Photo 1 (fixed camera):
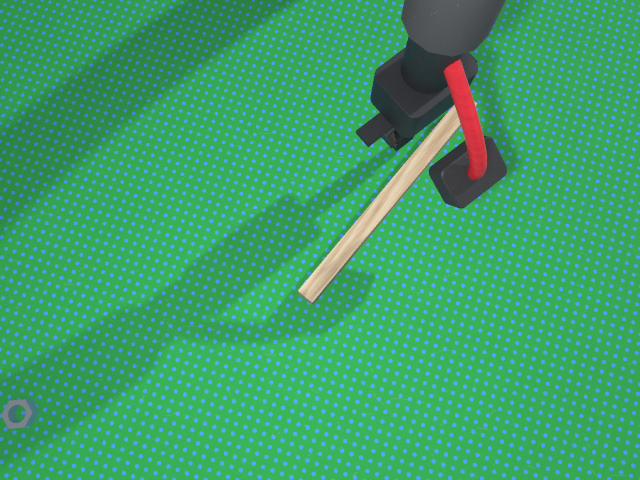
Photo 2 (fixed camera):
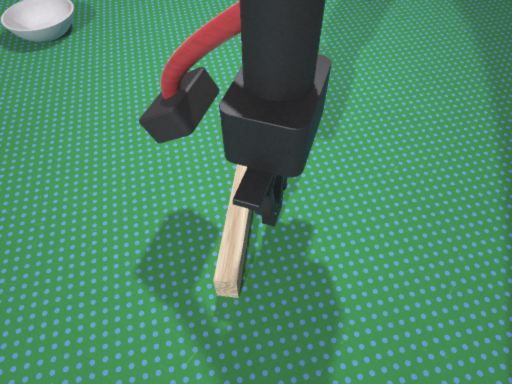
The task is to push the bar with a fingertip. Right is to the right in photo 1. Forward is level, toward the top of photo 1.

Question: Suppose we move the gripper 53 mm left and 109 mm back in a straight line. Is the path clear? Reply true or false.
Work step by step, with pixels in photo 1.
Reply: Path of the gripper's tip: [401, 140] to [351, 243]
Height above the table: 13 mm to 13 mm
After 48 mm, a finger hits the bar at [398, 171].
Answer: false
